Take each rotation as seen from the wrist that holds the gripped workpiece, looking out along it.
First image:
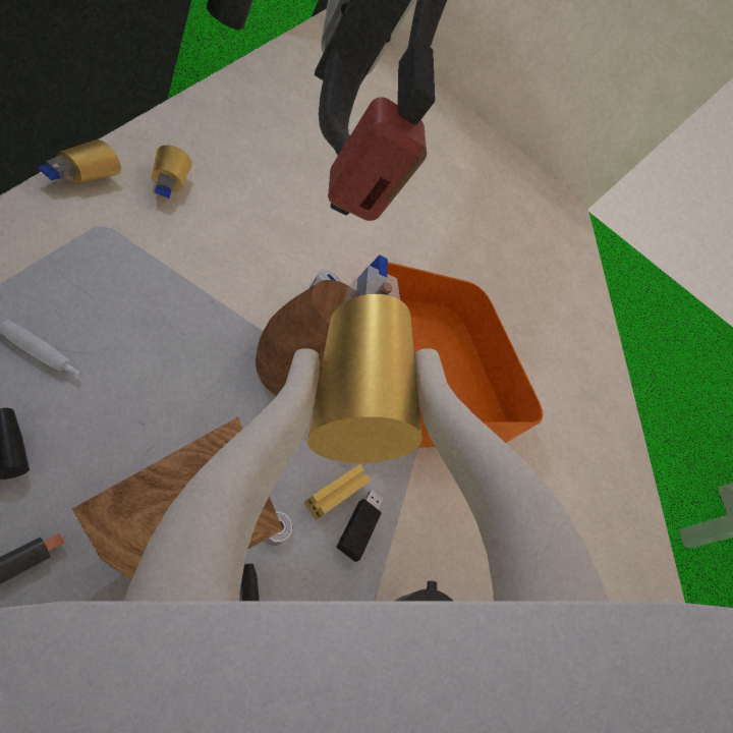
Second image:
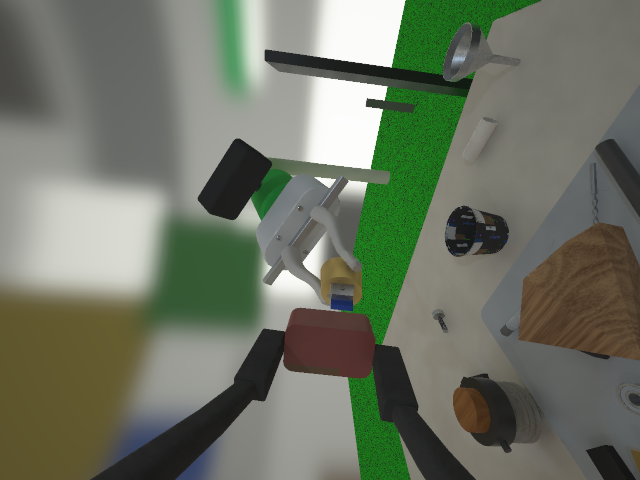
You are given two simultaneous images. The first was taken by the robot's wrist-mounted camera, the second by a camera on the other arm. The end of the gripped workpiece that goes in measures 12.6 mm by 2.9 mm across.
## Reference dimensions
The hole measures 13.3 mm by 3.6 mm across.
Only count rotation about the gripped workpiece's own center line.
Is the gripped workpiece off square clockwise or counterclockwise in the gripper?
clockwise
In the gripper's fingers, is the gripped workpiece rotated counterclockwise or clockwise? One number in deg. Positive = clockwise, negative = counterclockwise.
32
